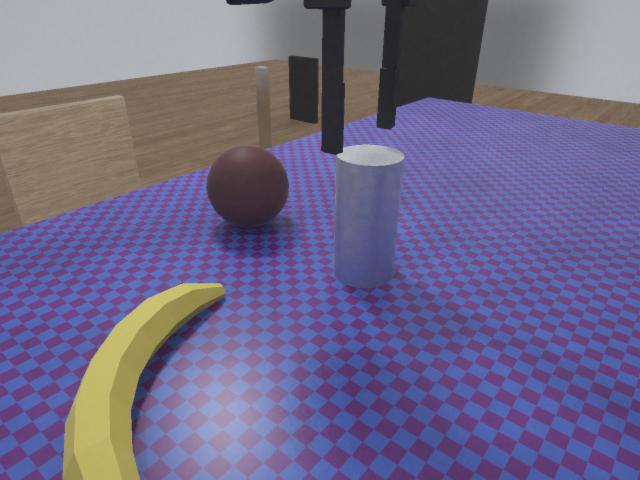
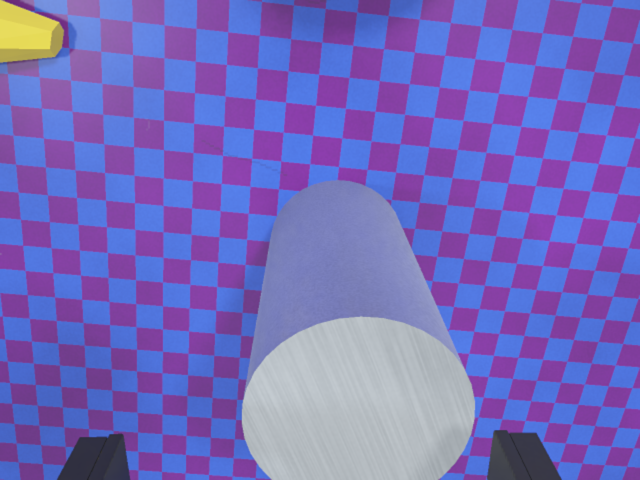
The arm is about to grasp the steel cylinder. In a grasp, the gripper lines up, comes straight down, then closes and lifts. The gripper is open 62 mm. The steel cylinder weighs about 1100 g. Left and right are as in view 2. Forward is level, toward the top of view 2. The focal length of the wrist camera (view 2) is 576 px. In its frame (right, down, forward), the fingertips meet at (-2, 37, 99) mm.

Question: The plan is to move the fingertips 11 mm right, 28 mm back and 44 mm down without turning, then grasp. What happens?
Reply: It slips out as the fingers close.

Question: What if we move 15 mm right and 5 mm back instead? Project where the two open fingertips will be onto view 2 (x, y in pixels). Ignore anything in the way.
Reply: (215, 476) and (567, 472)
